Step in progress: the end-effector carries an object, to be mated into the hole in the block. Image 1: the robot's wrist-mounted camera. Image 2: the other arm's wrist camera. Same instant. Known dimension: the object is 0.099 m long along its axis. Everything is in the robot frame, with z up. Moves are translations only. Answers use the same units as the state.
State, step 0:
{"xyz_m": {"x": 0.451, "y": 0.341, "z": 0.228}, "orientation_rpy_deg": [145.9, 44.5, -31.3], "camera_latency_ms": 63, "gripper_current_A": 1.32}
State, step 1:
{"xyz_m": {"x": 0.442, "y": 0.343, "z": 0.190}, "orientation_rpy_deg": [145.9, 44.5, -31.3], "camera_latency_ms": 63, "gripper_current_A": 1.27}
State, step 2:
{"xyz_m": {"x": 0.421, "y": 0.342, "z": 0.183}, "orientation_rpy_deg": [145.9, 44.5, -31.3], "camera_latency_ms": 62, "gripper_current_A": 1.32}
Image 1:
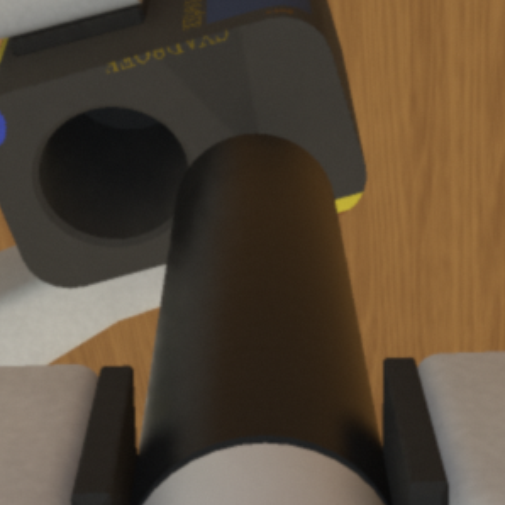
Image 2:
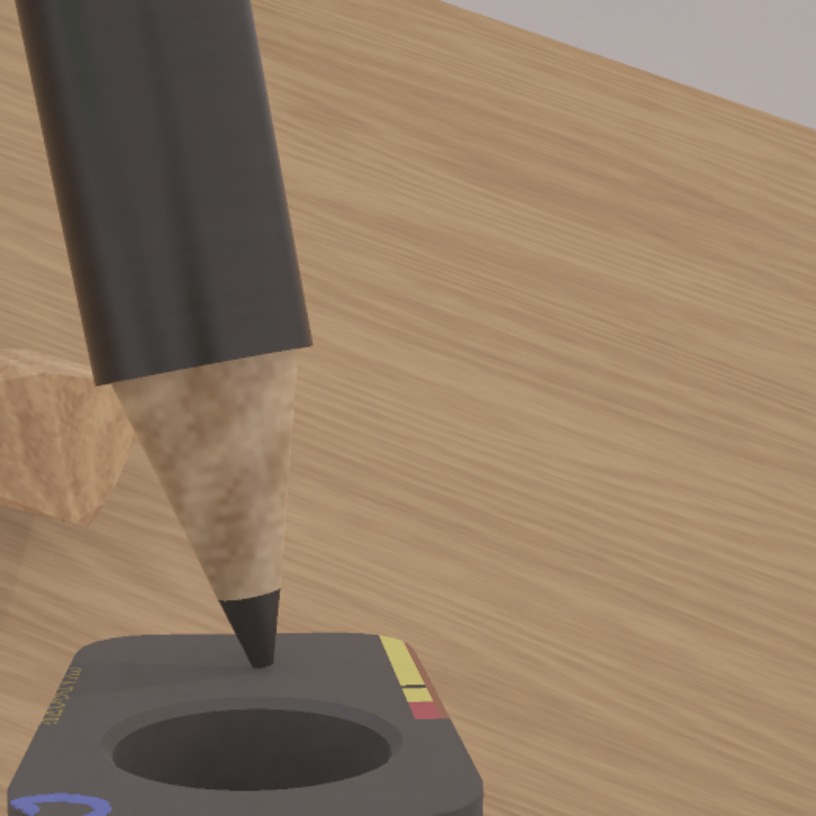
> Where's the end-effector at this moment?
{"x": 0.421, "y": 0.342, "z": 0.183}
